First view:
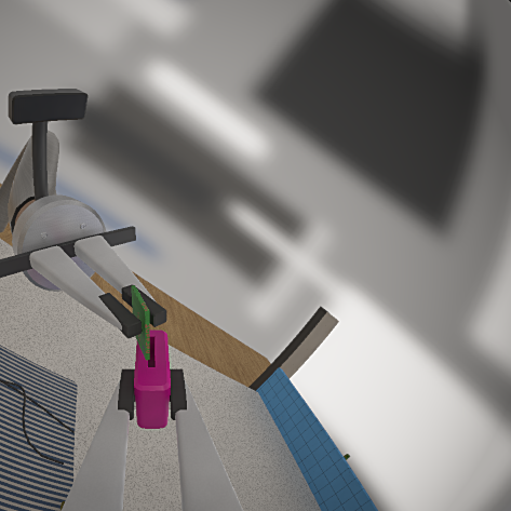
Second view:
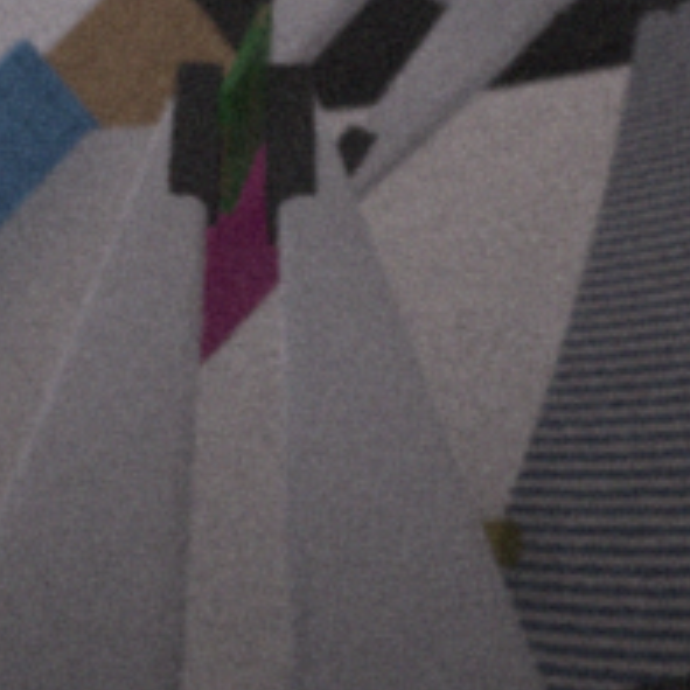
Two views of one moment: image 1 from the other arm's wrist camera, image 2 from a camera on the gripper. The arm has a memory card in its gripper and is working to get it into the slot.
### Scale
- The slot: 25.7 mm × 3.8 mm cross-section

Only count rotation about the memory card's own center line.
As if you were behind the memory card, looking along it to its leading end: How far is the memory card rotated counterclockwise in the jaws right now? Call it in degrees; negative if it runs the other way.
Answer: -17

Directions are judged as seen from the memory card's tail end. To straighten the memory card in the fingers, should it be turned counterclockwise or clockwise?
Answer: counterclockwise

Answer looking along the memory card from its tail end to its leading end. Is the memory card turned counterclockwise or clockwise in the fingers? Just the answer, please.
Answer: clockwise

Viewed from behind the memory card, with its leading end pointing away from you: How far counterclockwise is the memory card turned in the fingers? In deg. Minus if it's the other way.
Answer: -17
